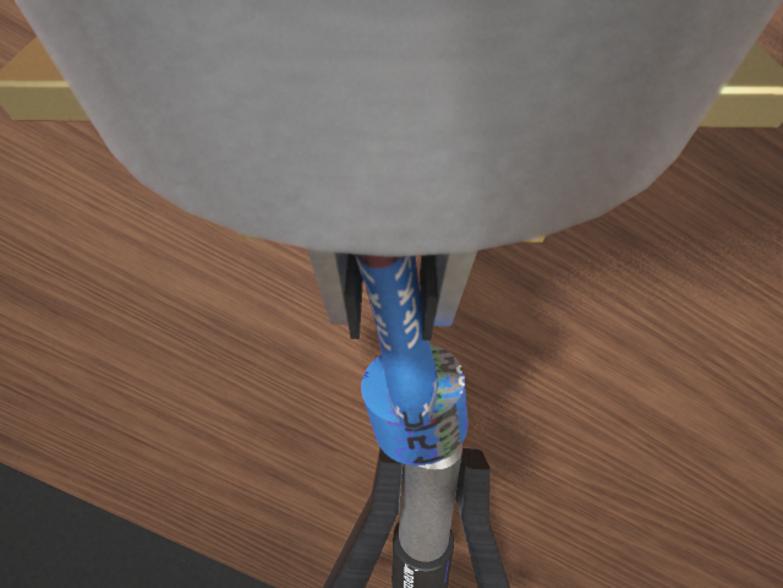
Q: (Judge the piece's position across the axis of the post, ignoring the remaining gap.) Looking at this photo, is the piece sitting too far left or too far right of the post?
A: It's sitting too far left.
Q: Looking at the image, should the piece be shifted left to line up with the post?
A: No
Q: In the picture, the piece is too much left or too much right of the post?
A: Too much left
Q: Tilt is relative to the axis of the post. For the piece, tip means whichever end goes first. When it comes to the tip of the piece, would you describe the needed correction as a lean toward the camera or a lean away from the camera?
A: Toward
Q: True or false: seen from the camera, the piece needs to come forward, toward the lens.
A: False
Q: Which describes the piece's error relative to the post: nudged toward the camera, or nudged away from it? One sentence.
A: It's nudged toward the camera.
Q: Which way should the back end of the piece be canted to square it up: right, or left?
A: It should be canted right.
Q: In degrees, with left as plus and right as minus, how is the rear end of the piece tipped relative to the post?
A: +9°
